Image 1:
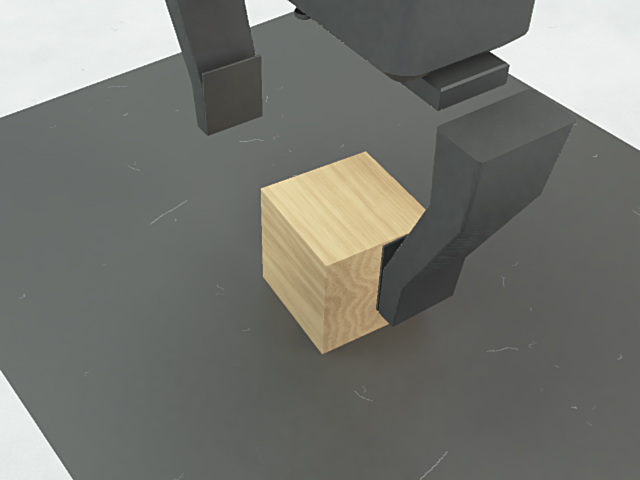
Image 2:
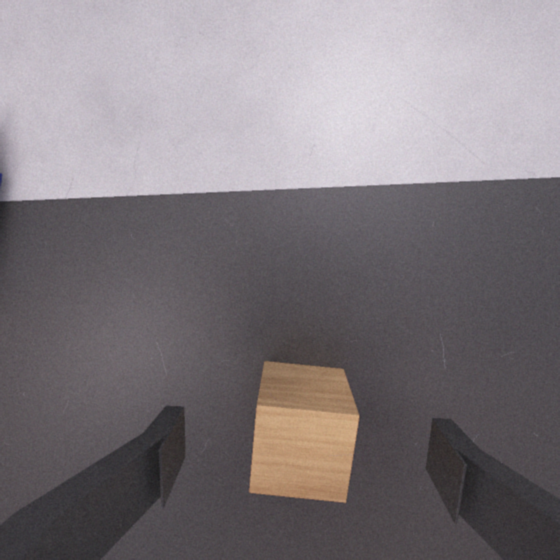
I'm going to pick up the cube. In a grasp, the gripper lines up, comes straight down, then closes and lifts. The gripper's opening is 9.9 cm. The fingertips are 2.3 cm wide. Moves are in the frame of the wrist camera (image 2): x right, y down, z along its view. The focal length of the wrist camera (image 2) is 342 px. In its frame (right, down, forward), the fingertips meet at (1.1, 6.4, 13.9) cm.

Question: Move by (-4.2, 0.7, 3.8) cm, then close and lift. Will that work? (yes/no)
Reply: no

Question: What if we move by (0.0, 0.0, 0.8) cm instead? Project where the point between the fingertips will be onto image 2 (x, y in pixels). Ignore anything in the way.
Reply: (304, 429)

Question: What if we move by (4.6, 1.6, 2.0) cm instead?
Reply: (401, 451)
